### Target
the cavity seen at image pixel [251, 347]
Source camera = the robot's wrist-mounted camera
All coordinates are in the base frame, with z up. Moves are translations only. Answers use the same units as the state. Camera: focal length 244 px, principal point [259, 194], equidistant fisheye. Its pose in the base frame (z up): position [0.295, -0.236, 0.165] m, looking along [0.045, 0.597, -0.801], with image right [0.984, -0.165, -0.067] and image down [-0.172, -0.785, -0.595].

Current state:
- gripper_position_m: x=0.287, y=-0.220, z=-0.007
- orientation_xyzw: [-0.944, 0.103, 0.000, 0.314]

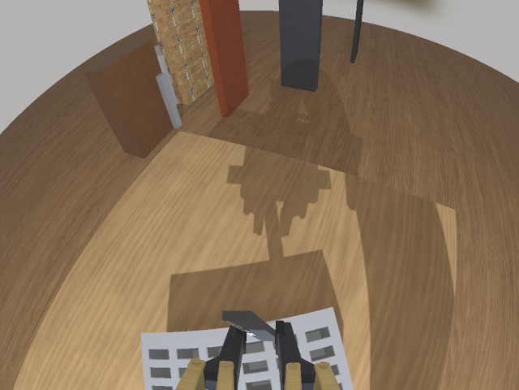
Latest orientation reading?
[-0.944, 0.103, 0.000, 0.314]
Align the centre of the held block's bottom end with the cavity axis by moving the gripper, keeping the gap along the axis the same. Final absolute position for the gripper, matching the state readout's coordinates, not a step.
x=0.269, y=-0.224, z=-0.007
